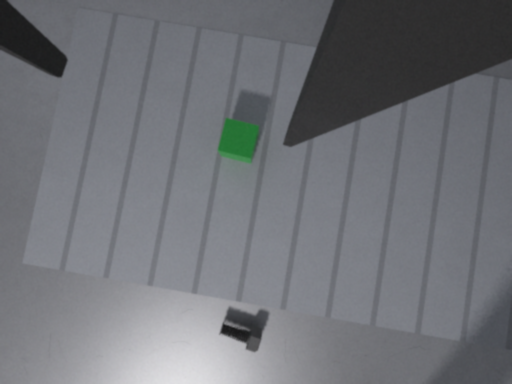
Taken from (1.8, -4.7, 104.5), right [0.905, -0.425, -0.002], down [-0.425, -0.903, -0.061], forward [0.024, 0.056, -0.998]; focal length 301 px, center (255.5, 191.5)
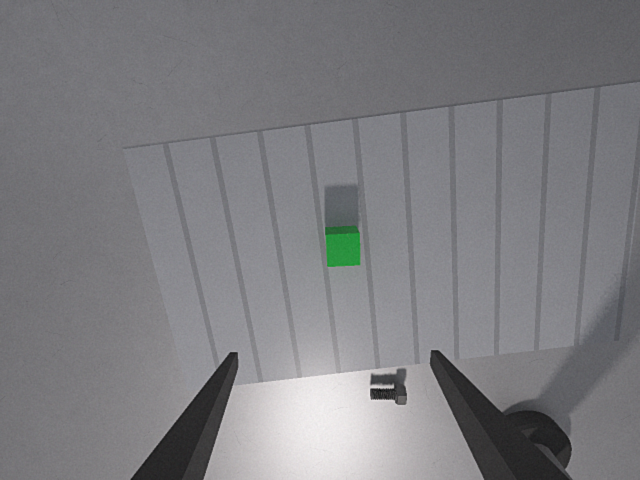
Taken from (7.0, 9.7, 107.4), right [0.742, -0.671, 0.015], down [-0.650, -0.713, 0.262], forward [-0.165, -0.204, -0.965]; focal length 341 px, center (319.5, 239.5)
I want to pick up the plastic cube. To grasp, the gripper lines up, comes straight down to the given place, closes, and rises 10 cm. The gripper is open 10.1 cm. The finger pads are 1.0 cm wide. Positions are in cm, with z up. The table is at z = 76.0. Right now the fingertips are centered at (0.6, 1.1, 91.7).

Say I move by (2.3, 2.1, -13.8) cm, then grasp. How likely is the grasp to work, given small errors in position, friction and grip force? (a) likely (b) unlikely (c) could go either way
a
